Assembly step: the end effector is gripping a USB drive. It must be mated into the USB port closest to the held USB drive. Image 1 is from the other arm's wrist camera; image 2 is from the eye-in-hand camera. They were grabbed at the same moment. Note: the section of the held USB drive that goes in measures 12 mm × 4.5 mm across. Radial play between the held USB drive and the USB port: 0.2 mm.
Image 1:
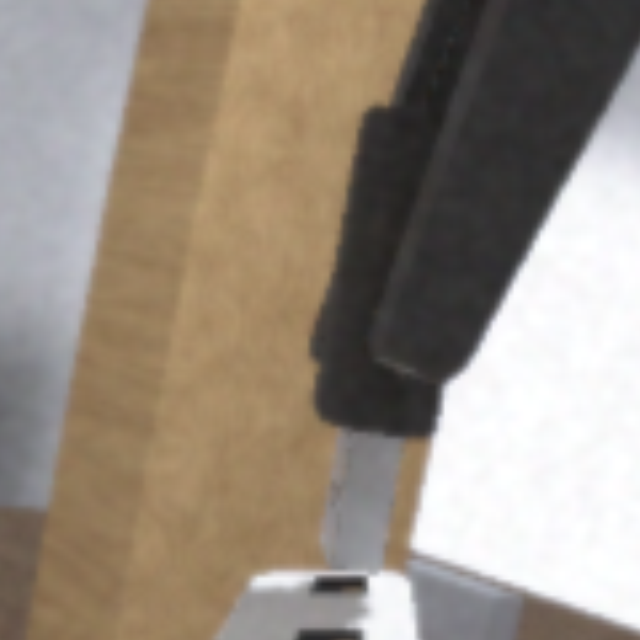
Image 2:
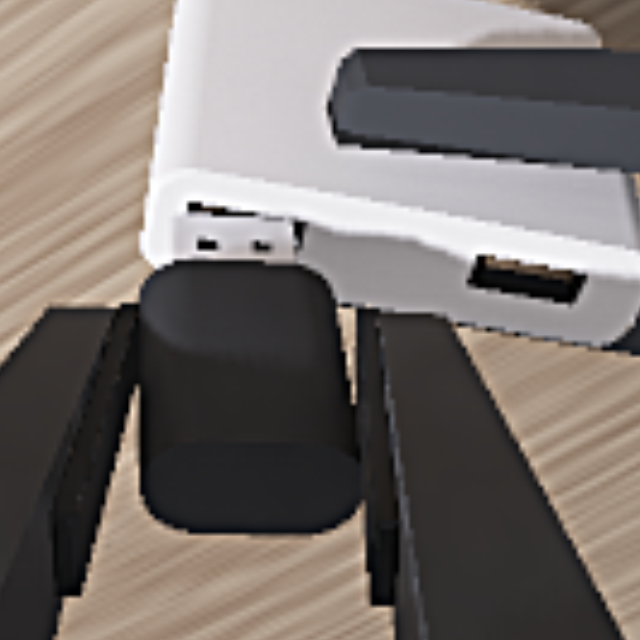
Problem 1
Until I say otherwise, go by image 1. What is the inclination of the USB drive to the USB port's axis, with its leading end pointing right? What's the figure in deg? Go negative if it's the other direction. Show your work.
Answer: Leading end at (349, 559)
30 mm back along its center line: (407, 216)
If it were straight, that would be at (347, 212)
The difference has a component of 59.9 px right
At about 11.82 px/mm, that's 59.9 / 11.82 = 5.1 mm
Its back end leans asin(5.1 / 30) = 10° that way, so its leading end points left
=> -10

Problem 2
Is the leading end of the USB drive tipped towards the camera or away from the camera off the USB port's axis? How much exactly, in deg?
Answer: Away, 4°

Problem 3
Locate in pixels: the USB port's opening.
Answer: (339, 585)

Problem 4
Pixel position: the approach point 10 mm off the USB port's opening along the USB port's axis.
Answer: (338, 469)

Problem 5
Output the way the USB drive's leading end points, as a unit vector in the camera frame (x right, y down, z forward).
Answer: [-0.17, 0.95, 0.28]

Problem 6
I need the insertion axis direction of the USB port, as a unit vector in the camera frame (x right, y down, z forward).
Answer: [0.00, 0.98, 0.22]

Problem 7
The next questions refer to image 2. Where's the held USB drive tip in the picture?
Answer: (230, 234)

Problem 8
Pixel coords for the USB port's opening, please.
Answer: (243, 229)

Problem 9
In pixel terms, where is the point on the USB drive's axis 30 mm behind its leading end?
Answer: (247, 423)

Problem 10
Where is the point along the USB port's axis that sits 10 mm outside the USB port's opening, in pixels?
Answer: (239, 296)

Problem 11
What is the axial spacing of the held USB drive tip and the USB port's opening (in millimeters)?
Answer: 2.1 mm

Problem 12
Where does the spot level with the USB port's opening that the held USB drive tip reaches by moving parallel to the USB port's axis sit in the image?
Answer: (231, 220)

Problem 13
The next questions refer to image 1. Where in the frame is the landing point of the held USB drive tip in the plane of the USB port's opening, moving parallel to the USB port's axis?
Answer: (349, 583)
